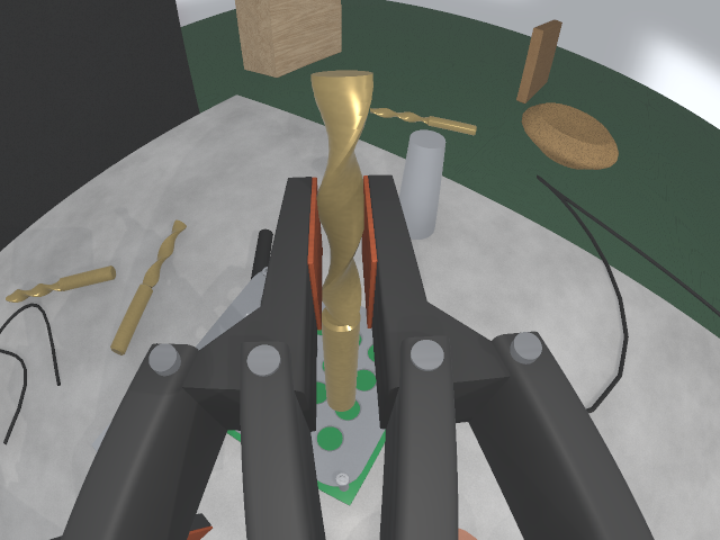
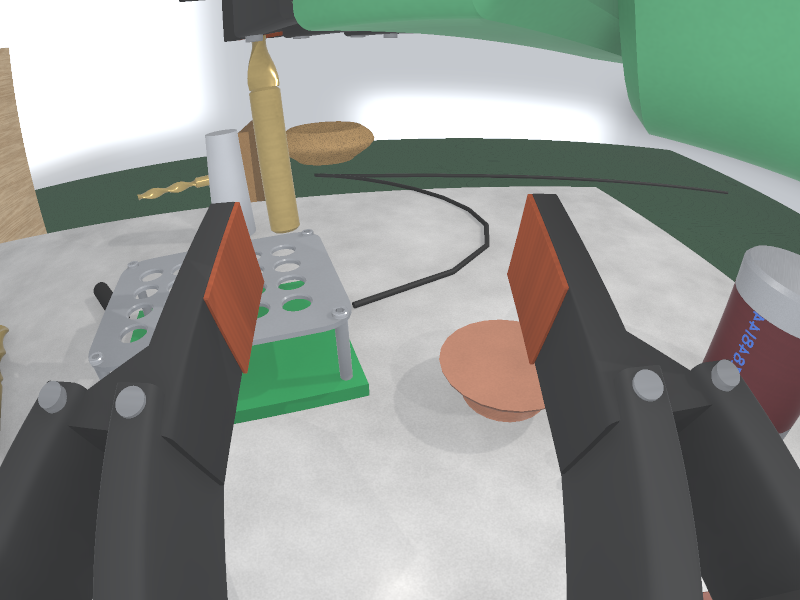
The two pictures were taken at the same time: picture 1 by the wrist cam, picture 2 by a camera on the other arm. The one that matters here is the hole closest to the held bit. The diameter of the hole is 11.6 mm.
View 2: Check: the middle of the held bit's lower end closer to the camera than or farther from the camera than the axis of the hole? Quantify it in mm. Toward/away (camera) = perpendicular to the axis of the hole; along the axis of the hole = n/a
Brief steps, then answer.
View 2: lower end at (285, 229), hole at (290, 282)
View 1: lower end at (341, 400), hole at (347, 407)
Let g be the gap along the axis, d the offset away from view 2's camera, and s the offset to the right in view 2
s ≈ 0.8 mm
In view 2 it looks 19.7 mm out along the axis: 0.88 g + 0.48 d = 19.7
In view 1 it looks 3.1 mm out along the axis: 0.31 g + 0.79 d - 0.53 s = 3.1
Solving: g = 25.4 mm, d = -5.5 mm
Answer: 5.5 mm closer
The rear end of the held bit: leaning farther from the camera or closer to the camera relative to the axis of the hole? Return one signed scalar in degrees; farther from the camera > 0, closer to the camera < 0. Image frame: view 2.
7
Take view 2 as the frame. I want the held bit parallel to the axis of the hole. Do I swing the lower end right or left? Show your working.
Lower end at (285, 229)
50 mm back along its center line: (265, 96)
If it were straight, that would be at (272, 95)
The difference has a component of 7.4 px left
At about 2.89 px/mm, that's 7.4 / 2.89 = 2.6 mm
Its rear end leans asin(2.6 / 50) = 3° that way, so its lower end points right
Answer: Left
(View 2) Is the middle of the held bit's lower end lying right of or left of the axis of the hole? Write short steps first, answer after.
Lower end at (285, 229), hole at (290, 282)
Gap along the axis ≈ 25.4 mm
Pushed straight in, it lands at (293, 288)
Its miss has a component of 2.0 px right
Scale that way ≈ 2.44 px/mm
Offset = 2.0 / 2.44 = 0.8 mm
Answer: Right
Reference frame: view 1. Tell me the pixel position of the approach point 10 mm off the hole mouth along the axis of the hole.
(347, 400)
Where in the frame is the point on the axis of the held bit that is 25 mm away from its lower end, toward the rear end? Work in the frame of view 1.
(340, 366)
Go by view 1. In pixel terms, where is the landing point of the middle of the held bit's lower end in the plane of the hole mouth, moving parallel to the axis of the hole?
(342, 418)
